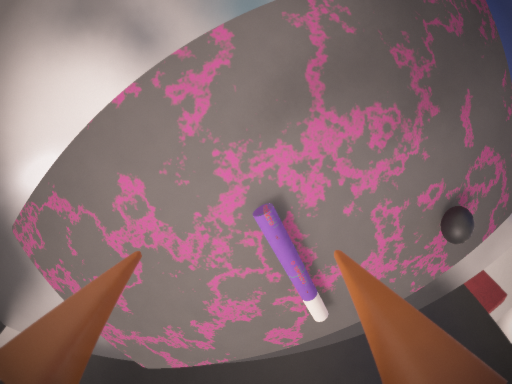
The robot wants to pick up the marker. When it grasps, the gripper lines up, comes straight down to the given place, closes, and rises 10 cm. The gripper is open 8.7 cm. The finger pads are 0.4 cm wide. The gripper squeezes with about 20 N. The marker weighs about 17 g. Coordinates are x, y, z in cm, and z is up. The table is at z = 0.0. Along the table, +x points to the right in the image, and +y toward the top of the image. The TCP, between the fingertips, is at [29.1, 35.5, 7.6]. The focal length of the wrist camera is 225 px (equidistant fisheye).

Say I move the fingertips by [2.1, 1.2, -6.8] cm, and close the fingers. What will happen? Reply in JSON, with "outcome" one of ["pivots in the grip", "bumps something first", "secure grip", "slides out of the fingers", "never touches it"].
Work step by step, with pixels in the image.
Open fingertips: [208, 181] and [333, 178]
Their height above the table: 0.8 cm
Way in: clear.
Between the pads: nothing. They close 1.7 cm to the side of it.
Answer: {"outcome": "never touches it"}
